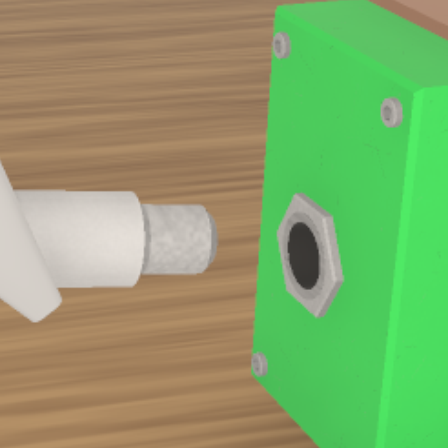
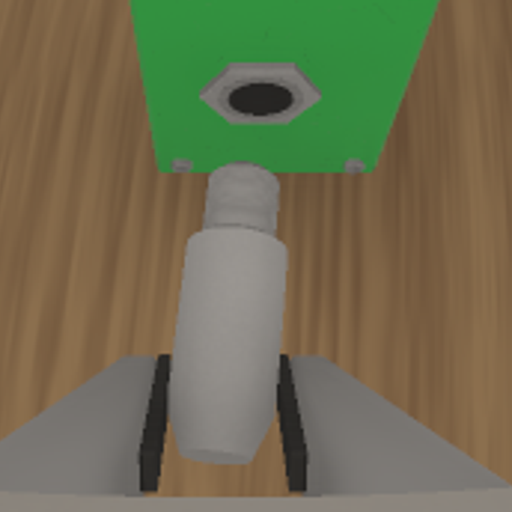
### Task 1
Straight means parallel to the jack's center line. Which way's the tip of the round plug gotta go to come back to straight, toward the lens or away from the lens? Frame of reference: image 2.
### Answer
Toward

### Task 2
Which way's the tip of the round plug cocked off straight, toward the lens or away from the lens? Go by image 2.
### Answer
Away

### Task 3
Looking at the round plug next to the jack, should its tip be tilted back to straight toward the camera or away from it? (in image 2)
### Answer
Its tip should be tilted back toward the camera.

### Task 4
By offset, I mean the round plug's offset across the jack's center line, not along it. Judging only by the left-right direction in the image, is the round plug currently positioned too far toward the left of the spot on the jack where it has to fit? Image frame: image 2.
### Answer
Yes

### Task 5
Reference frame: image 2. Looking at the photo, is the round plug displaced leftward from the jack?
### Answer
Yes

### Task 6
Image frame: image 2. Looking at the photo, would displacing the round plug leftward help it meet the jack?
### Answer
No

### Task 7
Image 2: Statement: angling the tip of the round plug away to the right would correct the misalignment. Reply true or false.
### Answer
false

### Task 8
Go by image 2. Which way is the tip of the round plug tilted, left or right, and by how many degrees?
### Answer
Right, 5.5 degrees

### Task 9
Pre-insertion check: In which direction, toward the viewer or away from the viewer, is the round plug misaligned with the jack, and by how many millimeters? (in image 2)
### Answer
Toward the viewer, 4 mm

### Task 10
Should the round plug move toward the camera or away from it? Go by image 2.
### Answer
away
